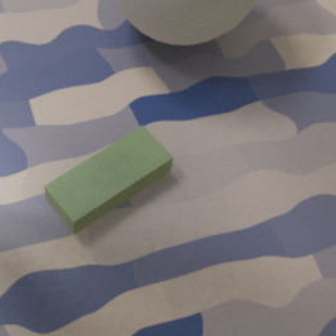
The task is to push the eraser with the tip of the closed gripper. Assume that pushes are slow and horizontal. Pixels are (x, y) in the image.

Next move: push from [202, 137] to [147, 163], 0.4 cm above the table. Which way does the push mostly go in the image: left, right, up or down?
left

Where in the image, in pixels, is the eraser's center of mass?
[109, 178]

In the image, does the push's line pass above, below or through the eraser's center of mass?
Through it

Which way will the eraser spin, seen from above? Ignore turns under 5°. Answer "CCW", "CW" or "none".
none
